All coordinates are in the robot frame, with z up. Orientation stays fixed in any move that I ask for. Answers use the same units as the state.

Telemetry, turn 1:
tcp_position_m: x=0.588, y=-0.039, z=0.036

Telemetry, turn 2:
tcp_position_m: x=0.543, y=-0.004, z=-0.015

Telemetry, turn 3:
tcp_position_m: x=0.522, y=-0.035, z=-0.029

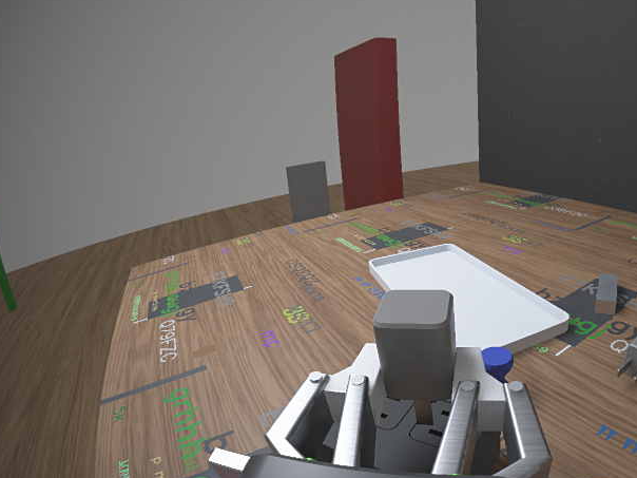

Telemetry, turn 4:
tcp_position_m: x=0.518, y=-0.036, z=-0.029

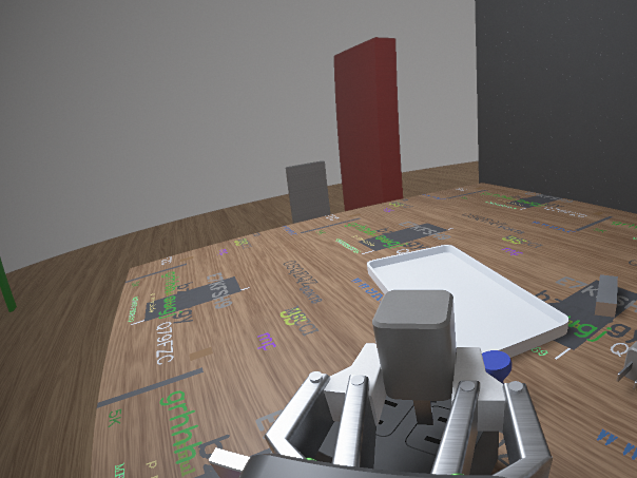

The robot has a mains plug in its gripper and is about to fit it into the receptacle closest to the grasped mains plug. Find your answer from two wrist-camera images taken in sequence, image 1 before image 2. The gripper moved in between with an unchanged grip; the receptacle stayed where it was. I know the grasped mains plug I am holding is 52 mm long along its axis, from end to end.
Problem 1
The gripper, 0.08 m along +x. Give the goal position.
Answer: x=0.598, y=-0.036, z=-0.029

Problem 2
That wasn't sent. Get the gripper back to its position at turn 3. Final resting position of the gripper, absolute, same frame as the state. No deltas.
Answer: x=0.522, y=-0.035, z=-0.029
